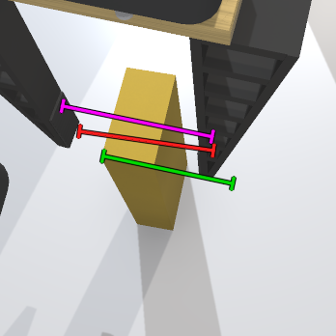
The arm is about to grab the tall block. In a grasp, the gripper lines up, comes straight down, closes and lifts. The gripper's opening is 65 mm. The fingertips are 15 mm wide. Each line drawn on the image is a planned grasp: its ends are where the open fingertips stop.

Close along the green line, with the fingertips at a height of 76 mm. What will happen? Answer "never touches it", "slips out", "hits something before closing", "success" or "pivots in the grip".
success
